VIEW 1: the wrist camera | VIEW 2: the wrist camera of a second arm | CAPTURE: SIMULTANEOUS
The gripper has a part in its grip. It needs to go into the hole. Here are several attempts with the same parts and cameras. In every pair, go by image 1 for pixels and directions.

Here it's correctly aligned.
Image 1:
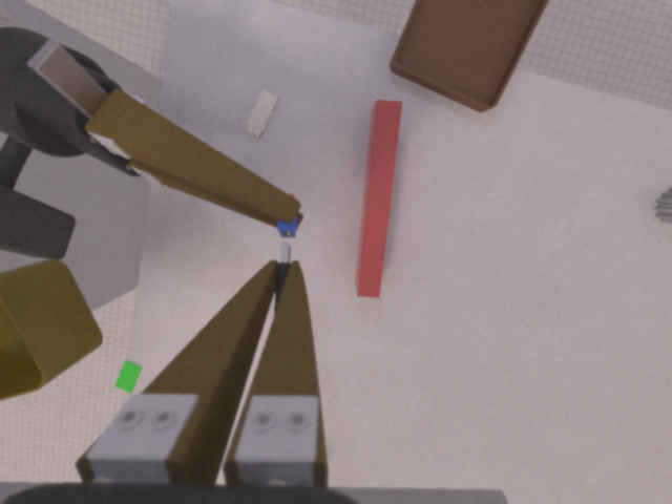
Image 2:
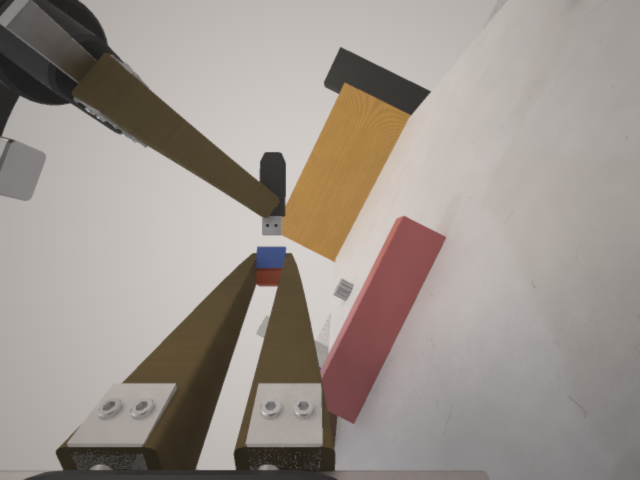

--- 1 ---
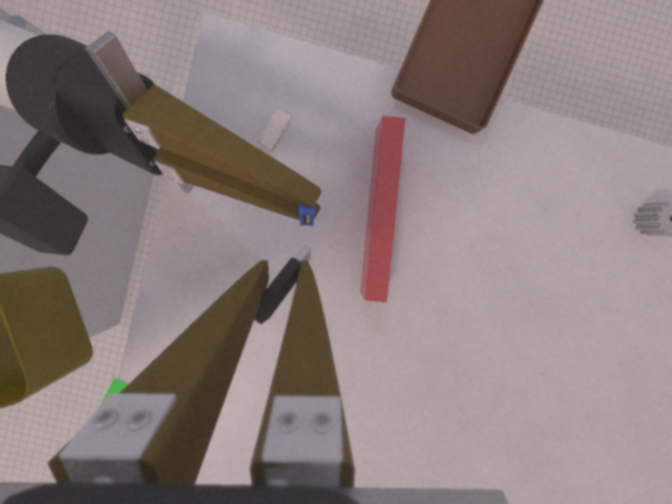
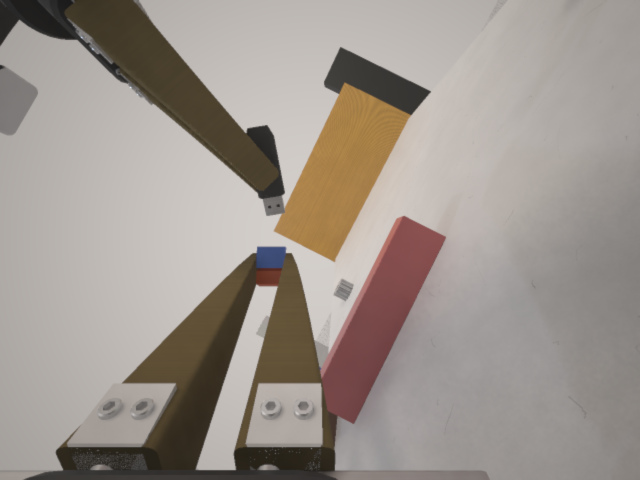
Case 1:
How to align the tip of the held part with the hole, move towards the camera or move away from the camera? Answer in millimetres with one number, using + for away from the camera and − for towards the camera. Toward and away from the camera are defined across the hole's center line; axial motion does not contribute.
-2
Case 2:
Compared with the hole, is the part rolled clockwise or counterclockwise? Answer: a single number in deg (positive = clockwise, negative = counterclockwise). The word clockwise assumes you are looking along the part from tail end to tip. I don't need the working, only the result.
-2.5
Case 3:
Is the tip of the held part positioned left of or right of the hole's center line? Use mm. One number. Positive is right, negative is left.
2
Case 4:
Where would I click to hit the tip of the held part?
(308, 251)

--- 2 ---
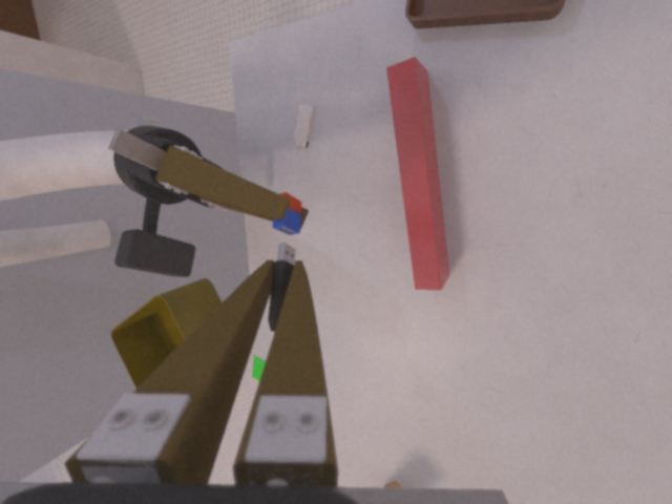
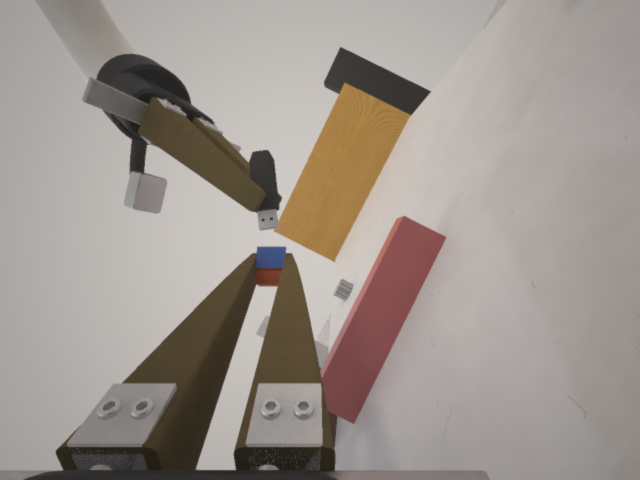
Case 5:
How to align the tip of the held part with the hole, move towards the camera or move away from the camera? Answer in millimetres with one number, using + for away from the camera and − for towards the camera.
4
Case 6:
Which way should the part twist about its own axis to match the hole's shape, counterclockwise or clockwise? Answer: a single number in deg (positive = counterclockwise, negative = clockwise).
1.6
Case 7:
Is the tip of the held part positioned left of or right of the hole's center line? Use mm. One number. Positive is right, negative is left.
1
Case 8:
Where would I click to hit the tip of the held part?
(287, 246)

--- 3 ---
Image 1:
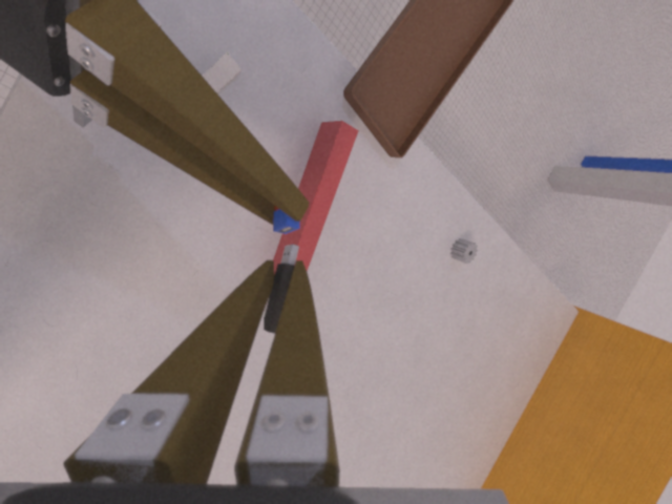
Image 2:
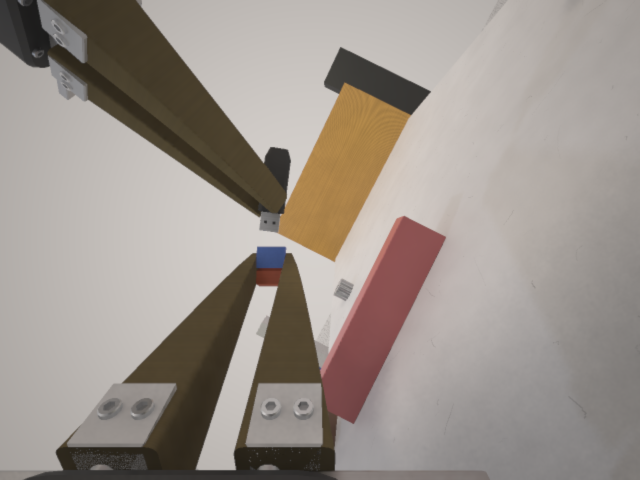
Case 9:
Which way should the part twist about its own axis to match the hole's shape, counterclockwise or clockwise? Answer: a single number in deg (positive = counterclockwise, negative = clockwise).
-6.0
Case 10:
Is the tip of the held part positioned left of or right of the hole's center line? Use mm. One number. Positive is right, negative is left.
4
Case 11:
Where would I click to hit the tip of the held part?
(292, 245)
